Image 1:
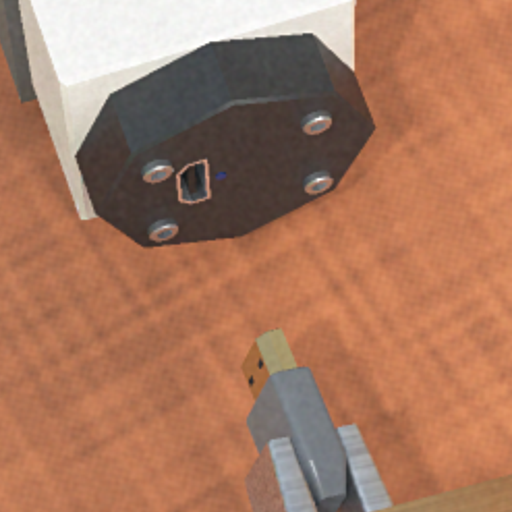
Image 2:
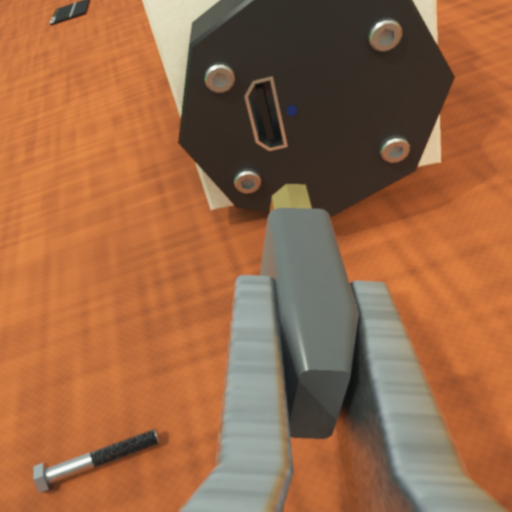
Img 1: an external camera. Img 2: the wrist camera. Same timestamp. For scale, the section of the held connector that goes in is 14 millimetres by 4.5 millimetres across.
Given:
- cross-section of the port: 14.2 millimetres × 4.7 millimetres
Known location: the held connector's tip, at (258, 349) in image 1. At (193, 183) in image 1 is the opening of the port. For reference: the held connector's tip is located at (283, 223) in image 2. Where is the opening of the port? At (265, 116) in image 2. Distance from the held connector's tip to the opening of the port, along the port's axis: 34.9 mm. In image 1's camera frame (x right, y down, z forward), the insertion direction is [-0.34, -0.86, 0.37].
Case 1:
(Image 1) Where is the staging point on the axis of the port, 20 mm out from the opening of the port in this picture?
(228, 278)
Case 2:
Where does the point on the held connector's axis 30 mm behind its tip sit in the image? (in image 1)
(319, 496)
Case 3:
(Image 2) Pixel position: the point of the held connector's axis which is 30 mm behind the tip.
(312, 384)
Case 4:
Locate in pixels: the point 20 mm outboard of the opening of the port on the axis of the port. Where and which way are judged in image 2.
(271, 170)
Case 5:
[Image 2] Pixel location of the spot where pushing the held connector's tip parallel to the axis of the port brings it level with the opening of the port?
(269, 116)
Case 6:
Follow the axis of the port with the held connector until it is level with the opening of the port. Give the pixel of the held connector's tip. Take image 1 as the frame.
(197, 182)
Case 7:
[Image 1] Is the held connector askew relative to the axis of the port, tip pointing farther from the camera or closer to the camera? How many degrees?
0°
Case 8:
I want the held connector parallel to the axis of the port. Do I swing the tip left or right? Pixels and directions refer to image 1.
right
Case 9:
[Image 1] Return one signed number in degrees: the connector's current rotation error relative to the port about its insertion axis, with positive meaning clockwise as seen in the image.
18
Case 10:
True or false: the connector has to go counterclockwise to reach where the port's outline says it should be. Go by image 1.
True.
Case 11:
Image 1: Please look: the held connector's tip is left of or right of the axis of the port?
right
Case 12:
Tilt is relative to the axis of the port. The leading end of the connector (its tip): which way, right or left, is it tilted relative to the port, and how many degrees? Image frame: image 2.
Left, 2°
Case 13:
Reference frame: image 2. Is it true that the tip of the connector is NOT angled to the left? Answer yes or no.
no
